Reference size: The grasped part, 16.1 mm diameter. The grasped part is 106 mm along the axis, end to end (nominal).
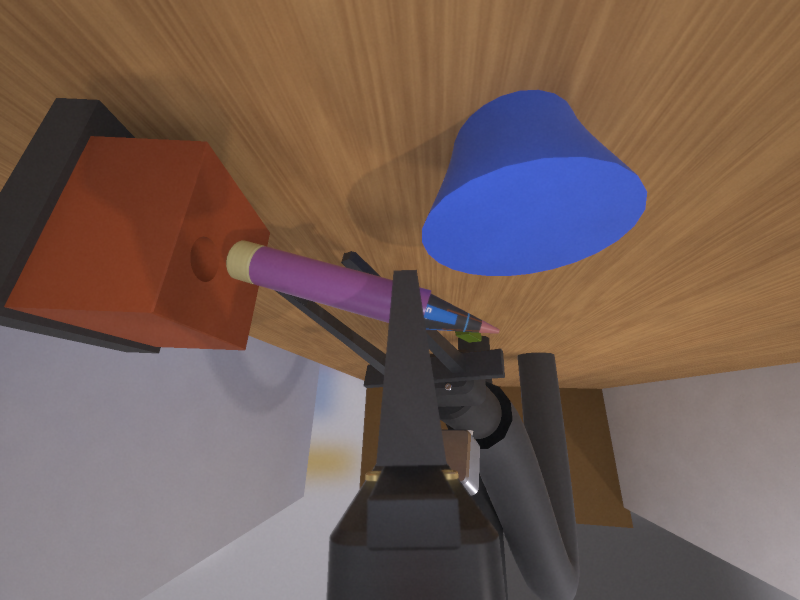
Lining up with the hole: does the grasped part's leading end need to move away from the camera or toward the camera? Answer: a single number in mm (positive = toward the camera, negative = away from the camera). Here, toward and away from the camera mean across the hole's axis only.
0.8

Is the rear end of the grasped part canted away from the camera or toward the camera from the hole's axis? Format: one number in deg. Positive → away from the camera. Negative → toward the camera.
-9.6

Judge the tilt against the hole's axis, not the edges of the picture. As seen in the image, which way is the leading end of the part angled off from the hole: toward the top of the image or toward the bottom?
top

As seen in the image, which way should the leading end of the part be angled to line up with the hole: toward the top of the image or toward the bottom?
bottom

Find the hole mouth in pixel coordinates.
(205, 259)

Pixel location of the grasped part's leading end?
(238, 259)

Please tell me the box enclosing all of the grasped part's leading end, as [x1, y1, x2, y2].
[226, 242, 250, 276]

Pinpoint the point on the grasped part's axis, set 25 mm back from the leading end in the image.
(295, 275)

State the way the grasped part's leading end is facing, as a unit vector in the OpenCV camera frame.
[-0.96, -0.26, 0.13]

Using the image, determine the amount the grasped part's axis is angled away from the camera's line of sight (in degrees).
53.8°

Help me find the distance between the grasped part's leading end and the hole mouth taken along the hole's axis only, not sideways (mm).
13.0 mm

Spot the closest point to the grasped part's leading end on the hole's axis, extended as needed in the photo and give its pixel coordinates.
(238, 260)

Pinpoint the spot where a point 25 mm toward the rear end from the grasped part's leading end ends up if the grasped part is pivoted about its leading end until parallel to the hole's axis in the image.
(300, 262)

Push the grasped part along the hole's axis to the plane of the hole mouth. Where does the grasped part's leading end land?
(206, 258)

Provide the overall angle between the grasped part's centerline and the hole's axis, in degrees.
15.3°
